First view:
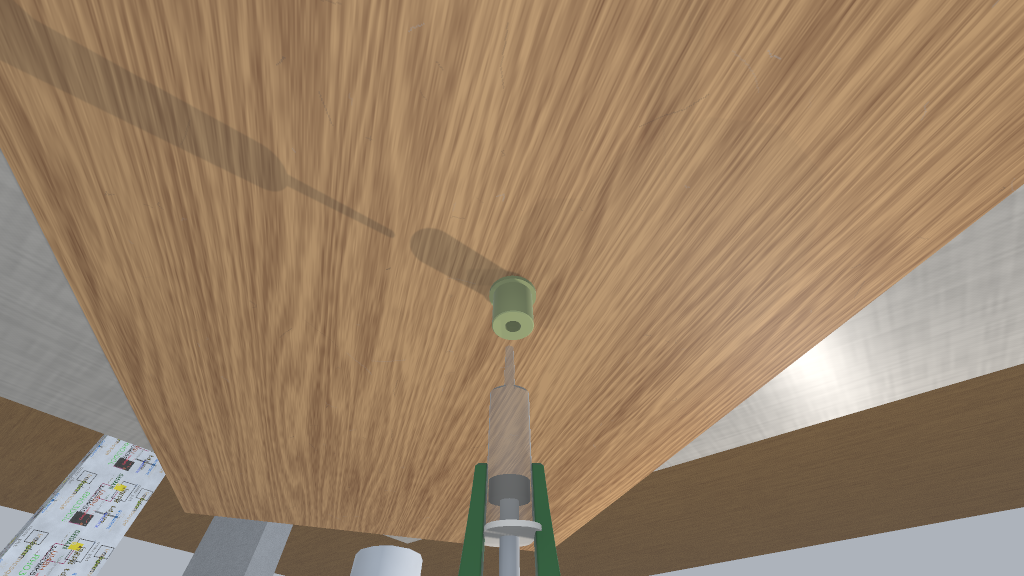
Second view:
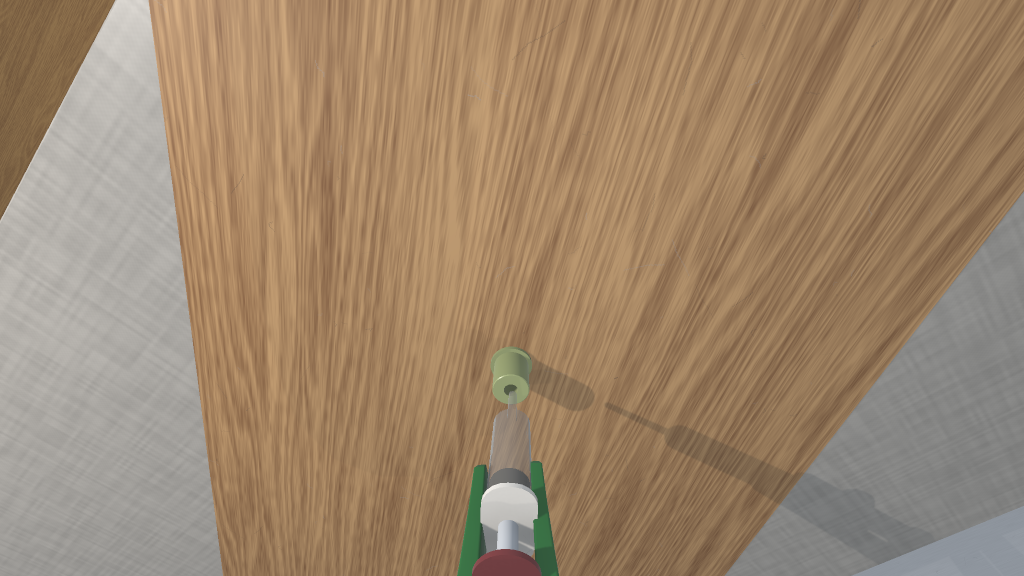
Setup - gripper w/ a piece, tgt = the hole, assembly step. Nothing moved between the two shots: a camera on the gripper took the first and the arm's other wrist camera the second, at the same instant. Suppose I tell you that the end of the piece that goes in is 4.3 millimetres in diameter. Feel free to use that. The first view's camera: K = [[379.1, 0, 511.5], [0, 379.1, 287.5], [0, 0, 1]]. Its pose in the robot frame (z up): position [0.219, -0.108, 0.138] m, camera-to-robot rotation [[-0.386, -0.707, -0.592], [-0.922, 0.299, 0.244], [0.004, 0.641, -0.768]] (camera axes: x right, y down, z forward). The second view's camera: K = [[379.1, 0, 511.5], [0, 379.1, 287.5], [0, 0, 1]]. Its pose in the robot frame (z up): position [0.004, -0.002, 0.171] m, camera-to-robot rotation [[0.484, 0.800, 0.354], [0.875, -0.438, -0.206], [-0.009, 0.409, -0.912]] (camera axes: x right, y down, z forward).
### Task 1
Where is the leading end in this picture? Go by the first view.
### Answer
[509, 348]
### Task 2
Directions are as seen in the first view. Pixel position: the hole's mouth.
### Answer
[512, 326]
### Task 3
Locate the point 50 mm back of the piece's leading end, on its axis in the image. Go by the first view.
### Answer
[509, 472]
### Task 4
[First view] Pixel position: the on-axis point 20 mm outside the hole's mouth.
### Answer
[513, 362]
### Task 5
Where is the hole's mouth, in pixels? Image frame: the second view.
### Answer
[510, 390]
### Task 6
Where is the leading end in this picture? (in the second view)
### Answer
[512, 394]
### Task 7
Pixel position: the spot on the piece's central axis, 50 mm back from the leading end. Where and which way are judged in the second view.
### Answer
[509, 478]
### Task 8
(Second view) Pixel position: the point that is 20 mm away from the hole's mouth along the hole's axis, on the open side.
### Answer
[510, 419]
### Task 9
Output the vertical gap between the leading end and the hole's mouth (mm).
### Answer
8.5 mm
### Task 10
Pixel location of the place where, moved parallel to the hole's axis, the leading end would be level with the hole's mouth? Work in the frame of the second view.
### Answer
[512, 382]
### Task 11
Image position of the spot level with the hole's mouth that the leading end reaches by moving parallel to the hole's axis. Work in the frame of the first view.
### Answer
[509, 333]
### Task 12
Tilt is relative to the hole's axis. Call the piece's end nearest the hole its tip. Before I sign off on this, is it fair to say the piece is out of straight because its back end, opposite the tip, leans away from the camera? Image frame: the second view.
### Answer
No
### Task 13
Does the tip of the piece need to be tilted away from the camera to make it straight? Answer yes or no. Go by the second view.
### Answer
no
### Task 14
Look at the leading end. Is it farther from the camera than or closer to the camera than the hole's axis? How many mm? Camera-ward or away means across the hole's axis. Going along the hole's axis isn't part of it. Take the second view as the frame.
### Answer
Closer, 4.5 mm
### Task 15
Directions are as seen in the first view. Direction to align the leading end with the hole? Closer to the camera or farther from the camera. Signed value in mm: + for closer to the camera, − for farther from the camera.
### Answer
4.4
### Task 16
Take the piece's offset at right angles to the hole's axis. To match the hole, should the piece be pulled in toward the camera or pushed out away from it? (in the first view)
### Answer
Pulled in
